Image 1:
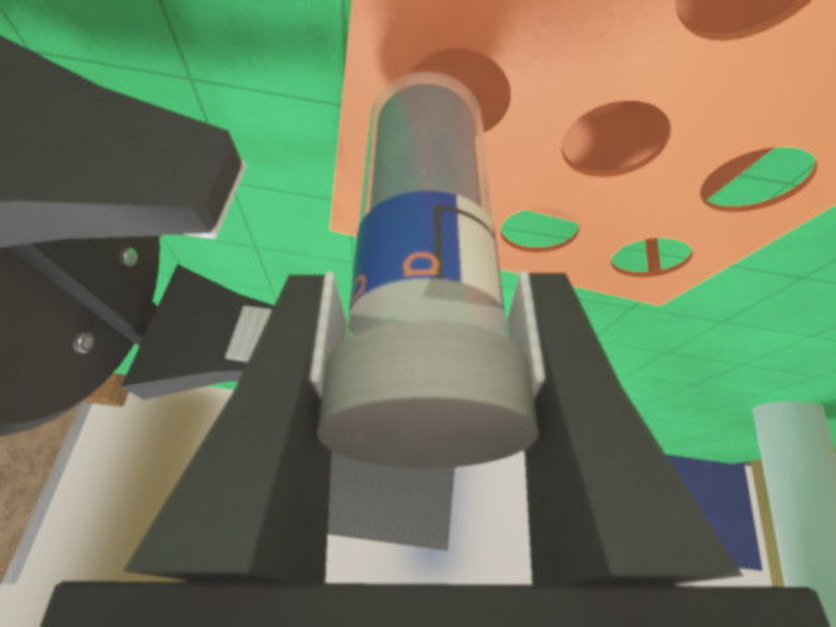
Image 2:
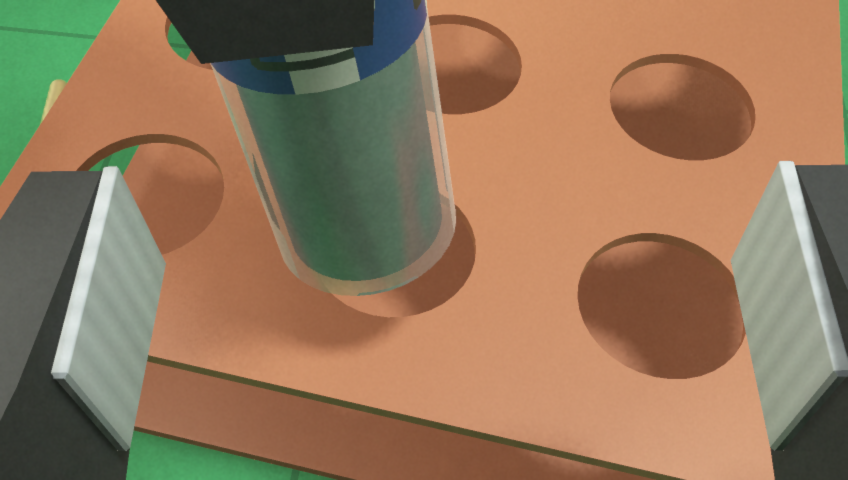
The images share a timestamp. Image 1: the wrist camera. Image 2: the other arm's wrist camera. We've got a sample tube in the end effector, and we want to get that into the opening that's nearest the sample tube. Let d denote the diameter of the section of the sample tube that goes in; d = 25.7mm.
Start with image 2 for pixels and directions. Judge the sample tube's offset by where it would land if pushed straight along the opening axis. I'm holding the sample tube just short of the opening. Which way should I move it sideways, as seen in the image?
Right.
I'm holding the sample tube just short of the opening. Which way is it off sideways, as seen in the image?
Left.
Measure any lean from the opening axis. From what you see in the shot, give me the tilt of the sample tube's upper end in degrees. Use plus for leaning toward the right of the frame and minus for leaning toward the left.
-8°
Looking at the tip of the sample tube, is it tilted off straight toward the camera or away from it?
Toward
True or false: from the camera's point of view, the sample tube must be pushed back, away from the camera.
True
